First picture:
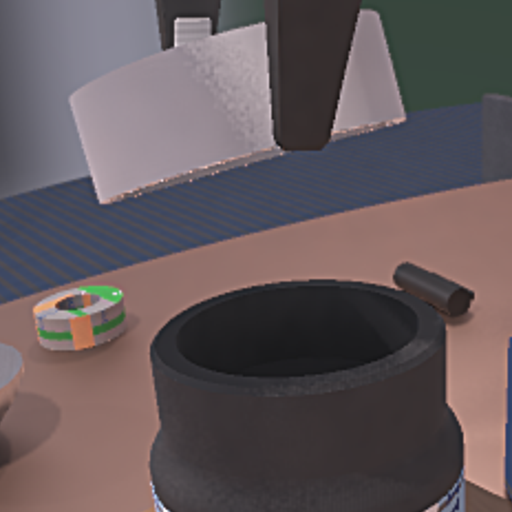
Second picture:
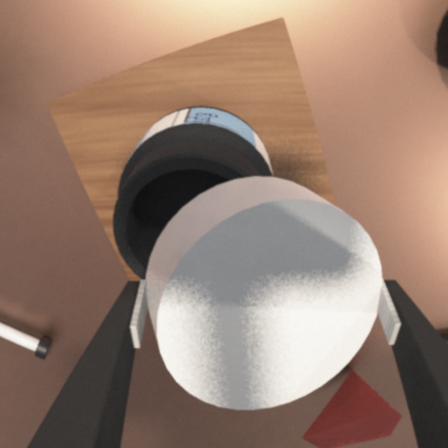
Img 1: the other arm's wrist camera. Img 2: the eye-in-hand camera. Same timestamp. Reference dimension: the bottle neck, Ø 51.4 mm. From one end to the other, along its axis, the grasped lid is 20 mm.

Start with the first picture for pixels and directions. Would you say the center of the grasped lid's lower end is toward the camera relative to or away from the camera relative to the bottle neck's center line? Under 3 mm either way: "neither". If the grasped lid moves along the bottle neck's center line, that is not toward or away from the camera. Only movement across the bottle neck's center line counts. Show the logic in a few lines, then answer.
The first picture: leading end at [252, 159], bottle neck at [297, 327]
The second picture: leading end at [251, 279], bottle neck at [191, 232]
Let g be the gap along the axis, d the offset away from the first picture's camera, and s the offset to the right in the first picture
s ≈ -5.4 mm
In the first picture it looks 30.9 mm out along the axis: 0.93 g + 0.37 d + 0.01 s = 30.9
In the second picture it looks 17.2 mm across the axis (right is positive): 0.99 d - 0.15 s = 17.2
Solving: g = 26.7 mm, d = 16.6 mm
Answer: away
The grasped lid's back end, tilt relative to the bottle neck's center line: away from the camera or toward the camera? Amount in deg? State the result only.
away, 14 deg
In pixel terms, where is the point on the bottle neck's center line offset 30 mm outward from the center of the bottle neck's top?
[284, 158]
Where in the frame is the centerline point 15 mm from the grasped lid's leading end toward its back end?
[230, 79]
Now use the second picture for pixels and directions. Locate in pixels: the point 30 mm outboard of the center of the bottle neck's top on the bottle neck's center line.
[183, 286]
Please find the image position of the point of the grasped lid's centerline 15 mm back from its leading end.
[271, 307]
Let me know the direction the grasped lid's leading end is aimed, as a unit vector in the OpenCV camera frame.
[-0.28, -0.36, 0.89]
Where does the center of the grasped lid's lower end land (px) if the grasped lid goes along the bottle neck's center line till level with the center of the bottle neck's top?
[247, 232]
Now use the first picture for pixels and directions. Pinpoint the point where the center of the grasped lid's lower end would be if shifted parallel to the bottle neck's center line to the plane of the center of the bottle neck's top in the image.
[264, 297]
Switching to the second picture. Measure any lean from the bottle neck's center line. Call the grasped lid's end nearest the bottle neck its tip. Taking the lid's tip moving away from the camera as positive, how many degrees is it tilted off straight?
7°
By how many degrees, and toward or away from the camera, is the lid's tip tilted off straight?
7 degrees, away from the camera.
